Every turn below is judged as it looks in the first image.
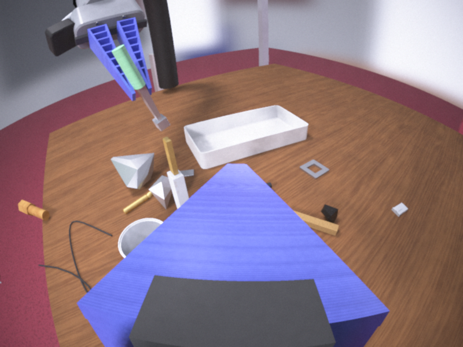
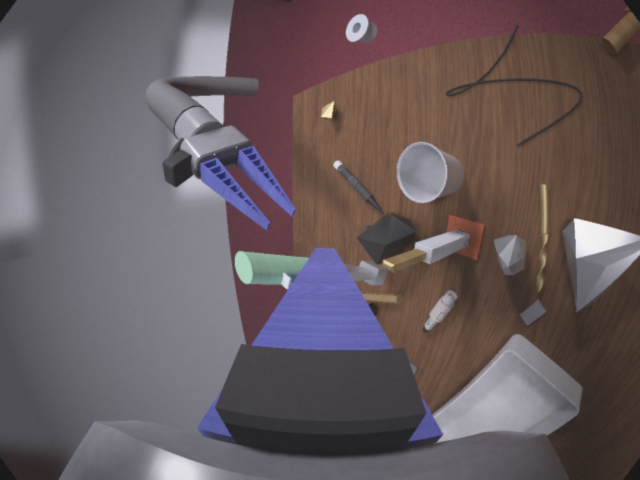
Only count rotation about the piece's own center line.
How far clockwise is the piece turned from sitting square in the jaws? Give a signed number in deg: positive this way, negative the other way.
1
